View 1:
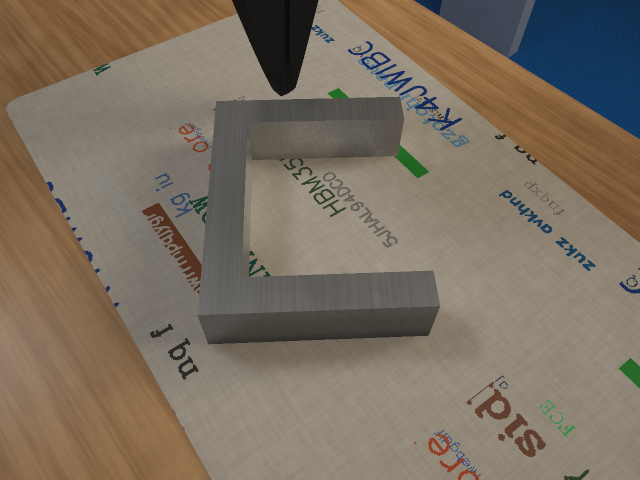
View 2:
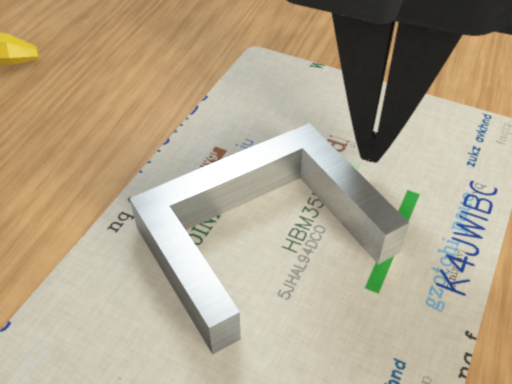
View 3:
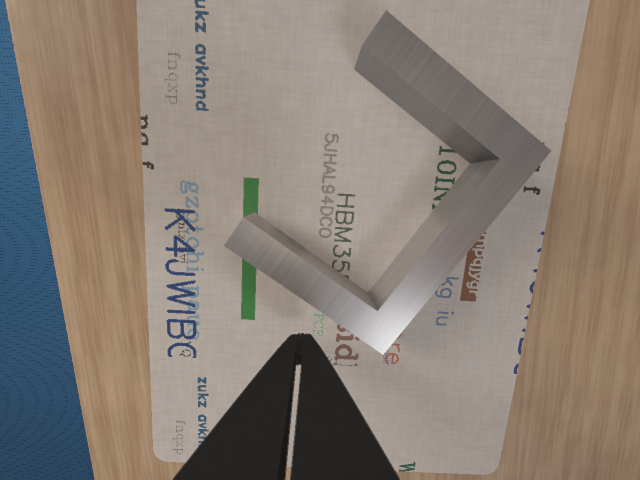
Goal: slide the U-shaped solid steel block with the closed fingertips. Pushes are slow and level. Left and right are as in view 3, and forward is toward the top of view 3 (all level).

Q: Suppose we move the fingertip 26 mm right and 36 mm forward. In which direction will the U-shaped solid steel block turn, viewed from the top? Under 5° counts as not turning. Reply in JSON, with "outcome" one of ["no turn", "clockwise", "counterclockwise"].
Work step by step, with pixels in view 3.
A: The push goes from [301, 338] to [351, 272].
In view 3, it goes mostly up.
The center of mass is at [397, 212].
The push's line passes through the center of mass.
Pushing up, through the center of mass, slides it with almost no turn.
Answer: {"outcome": "no turn"}
